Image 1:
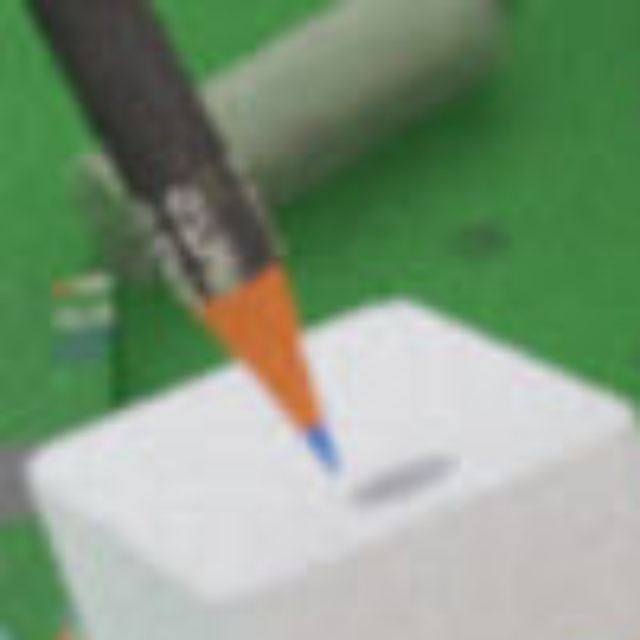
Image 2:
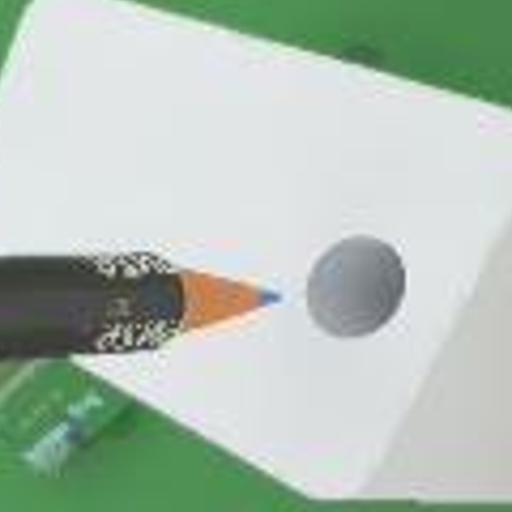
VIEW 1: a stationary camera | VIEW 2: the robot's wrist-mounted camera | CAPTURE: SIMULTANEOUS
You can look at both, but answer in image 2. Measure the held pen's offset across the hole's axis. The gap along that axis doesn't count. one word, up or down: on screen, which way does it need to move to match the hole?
up
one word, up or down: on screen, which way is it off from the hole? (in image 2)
down
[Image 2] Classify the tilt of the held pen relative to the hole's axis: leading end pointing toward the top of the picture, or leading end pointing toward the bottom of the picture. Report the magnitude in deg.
7 degrees up
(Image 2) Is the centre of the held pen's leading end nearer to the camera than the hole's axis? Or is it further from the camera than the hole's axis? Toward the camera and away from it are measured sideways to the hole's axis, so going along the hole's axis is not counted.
further
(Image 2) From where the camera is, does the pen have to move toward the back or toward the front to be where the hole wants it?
front
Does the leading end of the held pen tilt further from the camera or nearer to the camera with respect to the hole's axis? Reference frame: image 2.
nearer
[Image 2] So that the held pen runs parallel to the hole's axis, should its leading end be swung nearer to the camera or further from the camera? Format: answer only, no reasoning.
further
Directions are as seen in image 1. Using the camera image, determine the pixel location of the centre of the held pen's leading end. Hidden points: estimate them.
[336, 472]
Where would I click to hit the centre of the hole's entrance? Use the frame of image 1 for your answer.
[403, 481]
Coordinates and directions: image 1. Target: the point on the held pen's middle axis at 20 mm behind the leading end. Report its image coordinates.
[231, 275]
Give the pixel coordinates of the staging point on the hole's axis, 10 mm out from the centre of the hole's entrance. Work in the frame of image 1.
[364, 375]
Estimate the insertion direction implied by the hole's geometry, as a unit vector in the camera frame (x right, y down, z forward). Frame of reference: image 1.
[0.34, 0.92, 0.18]
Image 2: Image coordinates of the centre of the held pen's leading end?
[278, 297]
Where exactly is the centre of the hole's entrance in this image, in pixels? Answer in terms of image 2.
[354, 287]
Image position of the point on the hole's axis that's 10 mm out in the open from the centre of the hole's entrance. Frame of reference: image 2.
[296, 278]
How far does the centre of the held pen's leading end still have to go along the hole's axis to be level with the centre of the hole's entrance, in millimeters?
1.2 mm
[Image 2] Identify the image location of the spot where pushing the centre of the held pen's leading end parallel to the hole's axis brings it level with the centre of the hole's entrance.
[284, 298]
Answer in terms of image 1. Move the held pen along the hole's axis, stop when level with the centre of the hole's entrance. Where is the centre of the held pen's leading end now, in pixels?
[340, 484]
